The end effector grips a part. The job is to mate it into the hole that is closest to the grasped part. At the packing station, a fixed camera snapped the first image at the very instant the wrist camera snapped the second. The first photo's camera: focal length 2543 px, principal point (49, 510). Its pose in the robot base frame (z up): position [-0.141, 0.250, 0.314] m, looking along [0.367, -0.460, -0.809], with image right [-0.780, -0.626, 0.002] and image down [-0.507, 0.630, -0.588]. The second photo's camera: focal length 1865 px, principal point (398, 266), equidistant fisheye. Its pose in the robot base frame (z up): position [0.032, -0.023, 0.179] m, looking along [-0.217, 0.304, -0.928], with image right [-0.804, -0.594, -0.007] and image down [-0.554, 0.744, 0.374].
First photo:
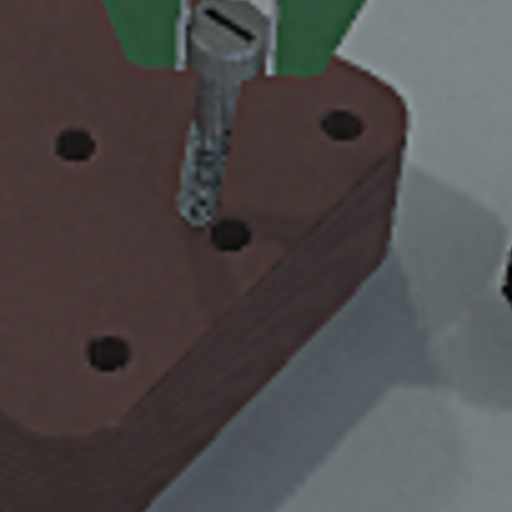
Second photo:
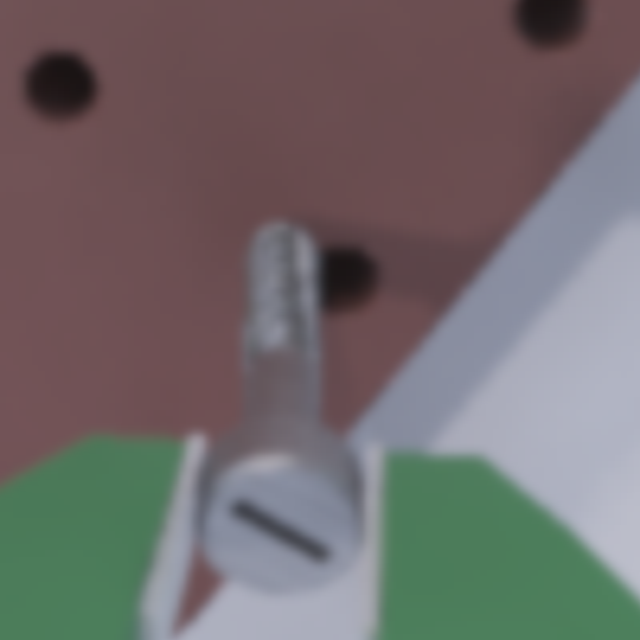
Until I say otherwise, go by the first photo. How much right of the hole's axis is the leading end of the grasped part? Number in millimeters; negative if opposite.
-5.3

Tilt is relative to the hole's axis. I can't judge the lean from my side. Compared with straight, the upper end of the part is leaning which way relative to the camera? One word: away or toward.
toward

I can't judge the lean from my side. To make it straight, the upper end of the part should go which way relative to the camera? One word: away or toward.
away

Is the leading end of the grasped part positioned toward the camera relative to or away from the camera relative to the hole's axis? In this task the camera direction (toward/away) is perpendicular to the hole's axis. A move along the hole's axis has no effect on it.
Away

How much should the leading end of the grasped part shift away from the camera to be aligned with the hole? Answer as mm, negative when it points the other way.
-3.0

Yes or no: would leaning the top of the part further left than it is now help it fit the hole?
yes

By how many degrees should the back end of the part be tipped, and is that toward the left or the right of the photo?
4°, toward the left.
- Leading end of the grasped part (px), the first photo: (196, 209)
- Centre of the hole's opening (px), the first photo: (230, 233)
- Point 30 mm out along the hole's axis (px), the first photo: (242, 90)
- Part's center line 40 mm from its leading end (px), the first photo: (228, 31)
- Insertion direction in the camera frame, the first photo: [0.00, 0.59, 0.81]
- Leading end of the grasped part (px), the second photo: (282, 253)
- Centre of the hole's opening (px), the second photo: (343, 281)
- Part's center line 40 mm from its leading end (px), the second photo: (281, 521)
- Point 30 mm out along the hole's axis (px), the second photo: (328, 439)
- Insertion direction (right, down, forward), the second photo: [0.01, -0.37, 0.93]
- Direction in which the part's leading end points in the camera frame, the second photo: [-0.05, -0.45, 0.89]
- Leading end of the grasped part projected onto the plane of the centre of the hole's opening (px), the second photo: (283, 246)
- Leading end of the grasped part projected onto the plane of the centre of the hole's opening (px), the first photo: (196, 216)

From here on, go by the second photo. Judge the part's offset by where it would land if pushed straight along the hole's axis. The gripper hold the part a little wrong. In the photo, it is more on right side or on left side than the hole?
Left side

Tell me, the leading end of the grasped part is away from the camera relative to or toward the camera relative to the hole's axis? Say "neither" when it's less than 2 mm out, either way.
Toward

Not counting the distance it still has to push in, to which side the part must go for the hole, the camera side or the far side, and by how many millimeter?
To the far side, 2.5 mm.

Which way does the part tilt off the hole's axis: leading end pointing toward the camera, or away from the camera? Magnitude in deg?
Toward, 5 degrees

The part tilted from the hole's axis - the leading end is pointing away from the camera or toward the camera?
Toward

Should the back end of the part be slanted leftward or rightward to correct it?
It should be slanted leftward.
